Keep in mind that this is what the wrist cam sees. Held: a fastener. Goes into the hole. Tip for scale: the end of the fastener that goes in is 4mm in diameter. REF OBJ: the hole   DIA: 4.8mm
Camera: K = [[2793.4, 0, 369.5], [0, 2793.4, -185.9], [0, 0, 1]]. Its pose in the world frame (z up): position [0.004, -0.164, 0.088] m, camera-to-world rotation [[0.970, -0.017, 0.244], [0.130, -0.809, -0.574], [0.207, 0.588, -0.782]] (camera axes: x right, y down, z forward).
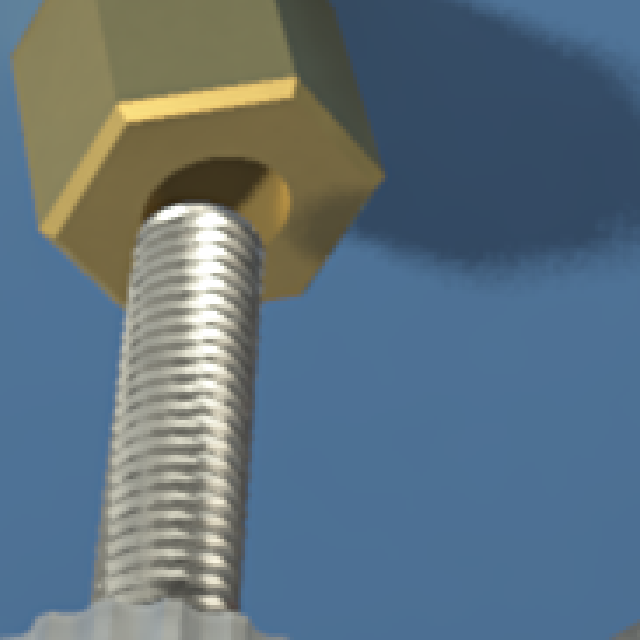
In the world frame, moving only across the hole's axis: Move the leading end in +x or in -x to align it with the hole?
+x
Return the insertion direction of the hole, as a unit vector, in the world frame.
[0.00, 0.00, -1.00]
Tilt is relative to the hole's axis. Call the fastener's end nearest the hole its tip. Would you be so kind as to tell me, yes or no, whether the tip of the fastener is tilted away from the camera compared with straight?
Yes
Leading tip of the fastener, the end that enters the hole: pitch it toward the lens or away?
Toward the lens
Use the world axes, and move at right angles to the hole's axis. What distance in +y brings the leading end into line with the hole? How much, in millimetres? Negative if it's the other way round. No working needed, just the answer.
-2.1
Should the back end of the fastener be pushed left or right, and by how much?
Right, 13°
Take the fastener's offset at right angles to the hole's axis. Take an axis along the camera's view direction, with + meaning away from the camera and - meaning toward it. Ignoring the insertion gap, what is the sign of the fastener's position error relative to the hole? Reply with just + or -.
-
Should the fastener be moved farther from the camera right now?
Yes
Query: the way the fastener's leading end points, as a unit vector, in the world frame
[0.23, 0.02, -0.97]
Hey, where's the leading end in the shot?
[200, 248]
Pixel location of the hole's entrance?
[216, 212]
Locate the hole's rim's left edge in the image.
[142, 229]
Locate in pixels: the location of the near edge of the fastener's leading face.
[189, 200]
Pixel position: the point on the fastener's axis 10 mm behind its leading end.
[174, 511]
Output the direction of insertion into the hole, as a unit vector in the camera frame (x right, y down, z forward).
[-0.21, -0.59, 0.78]
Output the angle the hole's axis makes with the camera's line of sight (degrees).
45°
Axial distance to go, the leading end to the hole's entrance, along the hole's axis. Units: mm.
3.6 mm
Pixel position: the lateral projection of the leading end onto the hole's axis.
[235, 295]
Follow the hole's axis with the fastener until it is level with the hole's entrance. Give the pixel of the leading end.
[181, 165]
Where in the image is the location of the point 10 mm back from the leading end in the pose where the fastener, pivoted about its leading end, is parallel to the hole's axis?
[258, 508]
